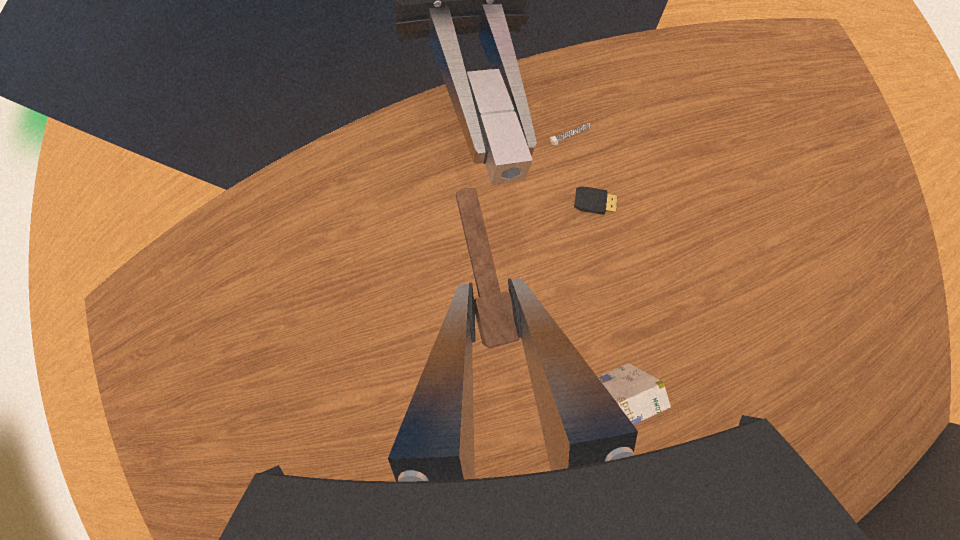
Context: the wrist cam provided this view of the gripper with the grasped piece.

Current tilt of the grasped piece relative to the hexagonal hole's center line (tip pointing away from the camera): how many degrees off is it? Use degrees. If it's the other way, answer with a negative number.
-10

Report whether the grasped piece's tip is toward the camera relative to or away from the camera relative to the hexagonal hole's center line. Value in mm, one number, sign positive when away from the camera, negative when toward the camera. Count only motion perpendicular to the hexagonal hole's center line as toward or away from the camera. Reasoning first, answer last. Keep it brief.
Tip at [465, 191], hexagonal hole at [511, 173]
Gap along the axis ≈ 8.6 mm
Pushed straight in, it lands at [461, 175]
Its miss has a component of 11.5 px toward the camera
Scale that way ≈ 1.01 px/mm
Offset = 11.5 / 1.01 = 11.4 mm
Final answer: -11.4

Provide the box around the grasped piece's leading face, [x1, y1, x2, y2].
[456, 187, 474, 194]

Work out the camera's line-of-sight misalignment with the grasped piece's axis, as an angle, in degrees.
73°

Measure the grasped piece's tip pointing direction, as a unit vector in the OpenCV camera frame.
[-0.23, -0.97, 0.09]

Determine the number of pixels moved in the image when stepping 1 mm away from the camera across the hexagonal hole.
1.0

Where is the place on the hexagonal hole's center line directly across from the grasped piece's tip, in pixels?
[515, 188]

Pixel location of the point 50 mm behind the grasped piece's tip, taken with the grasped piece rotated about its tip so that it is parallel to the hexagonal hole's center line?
[491, 297]

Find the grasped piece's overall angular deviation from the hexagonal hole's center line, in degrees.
10°

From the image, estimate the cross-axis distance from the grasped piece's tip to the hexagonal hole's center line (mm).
25.7 mm
